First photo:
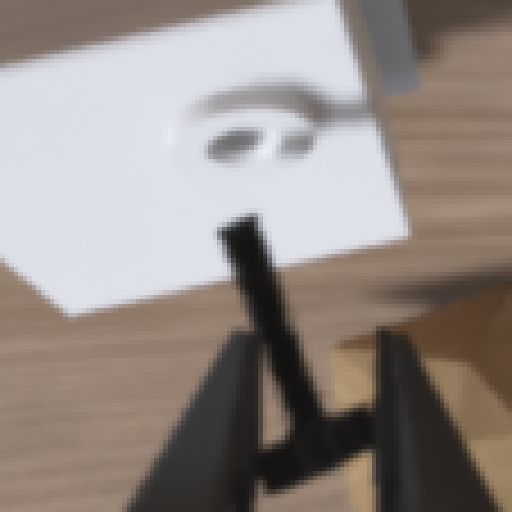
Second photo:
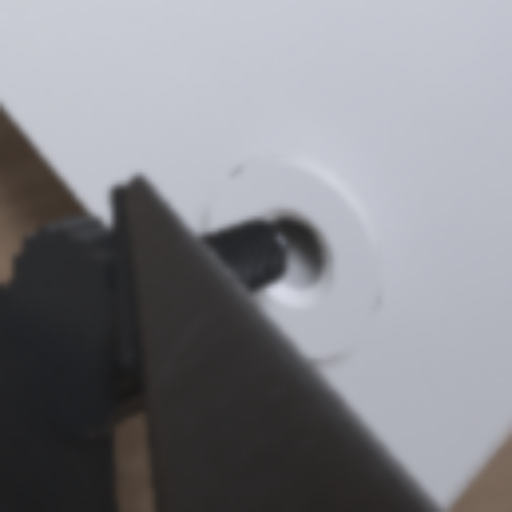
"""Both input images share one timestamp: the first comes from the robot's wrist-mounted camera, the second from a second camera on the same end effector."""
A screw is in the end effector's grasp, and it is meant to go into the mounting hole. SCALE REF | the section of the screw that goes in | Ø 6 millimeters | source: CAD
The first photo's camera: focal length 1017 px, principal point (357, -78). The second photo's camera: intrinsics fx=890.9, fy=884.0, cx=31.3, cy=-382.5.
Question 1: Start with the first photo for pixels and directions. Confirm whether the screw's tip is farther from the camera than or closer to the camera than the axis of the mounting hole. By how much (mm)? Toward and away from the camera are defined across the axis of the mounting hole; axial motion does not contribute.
Farther, 2.9 mm

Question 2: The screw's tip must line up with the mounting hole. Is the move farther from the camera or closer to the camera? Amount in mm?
Closer, 2.9 mm

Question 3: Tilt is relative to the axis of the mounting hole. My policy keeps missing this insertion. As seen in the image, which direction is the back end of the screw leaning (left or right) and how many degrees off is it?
Right, 13.6 degrees

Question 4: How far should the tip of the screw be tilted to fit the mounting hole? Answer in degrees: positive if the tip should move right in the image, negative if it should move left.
+13.6°

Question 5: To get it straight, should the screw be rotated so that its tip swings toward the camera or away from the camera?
Away from the camera
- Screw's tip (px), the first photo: (237, 222)
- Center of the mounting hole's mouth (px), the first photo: (243, 146)
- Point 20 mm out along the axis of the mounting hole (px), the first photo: (261, 302)
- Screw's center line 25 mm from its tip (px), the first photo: (310, 429)
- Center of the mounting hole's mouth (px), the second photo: (289, 256)
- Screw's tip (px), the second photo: (265, 250)
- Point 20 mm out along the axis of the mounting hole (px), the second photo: (241, 338)
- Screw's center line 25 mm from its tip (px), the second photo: (97, 313)
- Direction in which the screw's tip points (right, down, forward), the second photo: [0.74, 0.23, 0.63]
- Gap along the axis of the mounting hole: 8.7 mm
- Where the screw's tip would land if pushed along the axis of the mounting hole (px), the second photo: (284, 221)
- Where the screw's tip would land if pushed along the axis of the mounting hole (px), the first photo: (230, 159)

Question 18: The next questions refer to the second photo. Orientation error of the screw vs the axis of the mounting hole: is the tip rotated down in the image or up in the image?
Down
